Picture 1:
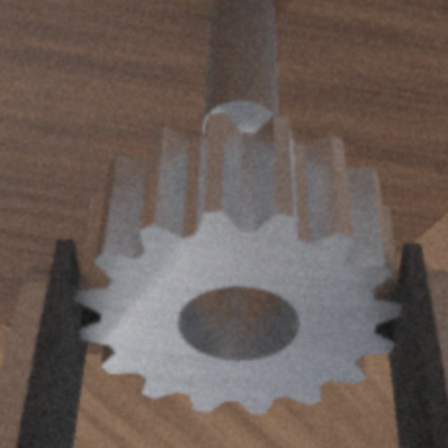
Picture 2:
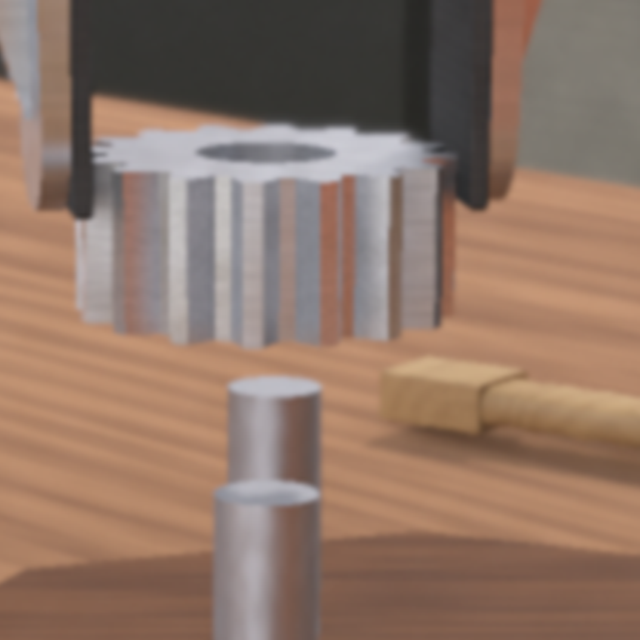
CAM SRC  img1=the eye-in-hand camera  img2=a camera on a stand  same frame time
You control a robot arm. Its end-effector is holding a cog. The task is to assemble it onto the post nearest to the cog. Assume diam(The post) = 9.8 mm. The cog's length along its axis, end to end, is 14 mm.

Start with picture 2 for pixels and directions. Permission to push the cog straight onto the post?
Yes. It's lined up and straight, so slide it straight on.
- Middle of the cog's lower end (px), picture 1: (239, 227)
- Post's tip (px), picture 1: (240, 130)
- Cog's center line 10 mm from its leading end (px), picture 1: (239, 293)
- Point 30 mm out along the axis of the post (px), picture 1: (238, 314)
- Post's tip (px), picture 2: (266, 493)
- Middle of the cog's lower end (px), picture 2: (266, 310)
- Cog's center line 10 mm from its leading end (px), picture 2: (266, 201)
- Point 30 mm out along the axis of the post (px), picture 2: (266, 168)
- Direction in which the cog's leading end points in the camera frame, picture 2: [-0.01, 0.95, 0.31]
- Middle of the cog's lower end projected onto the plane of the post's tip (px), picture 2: (266, 493)
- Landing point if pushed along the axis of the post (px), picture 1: (240, 130)
